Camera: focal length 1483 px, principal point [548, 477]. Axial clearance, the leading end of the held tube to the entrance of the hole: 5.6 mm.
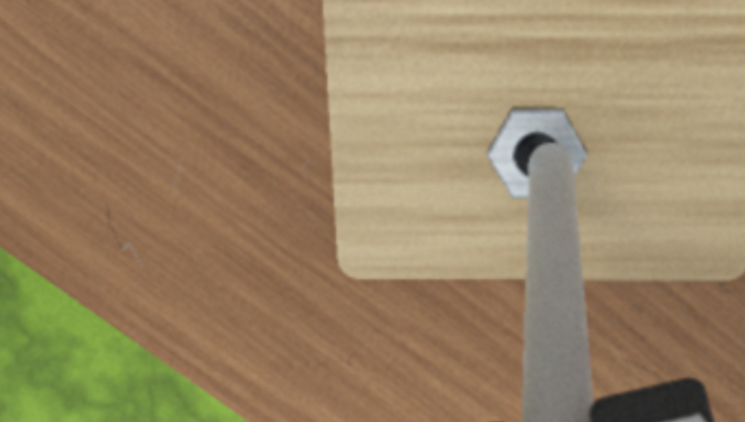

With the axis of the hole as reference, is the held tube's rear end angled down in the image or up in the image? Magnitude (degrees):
0°

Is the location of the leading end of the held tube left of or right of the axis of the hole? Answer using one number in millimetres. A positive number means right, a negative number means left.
2.1

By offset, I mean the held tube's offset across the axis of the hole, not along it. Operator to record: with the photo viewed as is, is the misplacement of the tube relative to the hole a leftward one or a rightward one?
Rightward
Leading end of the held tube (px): [551, 165]
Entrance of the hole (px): [537, 156]
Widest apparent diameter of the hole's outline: 46 px
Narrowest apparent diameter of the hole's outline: 45 px
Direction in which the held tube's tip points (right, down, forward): [-0.01, -0.43, 0.90]
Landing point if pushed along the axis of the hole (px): [550, 156]
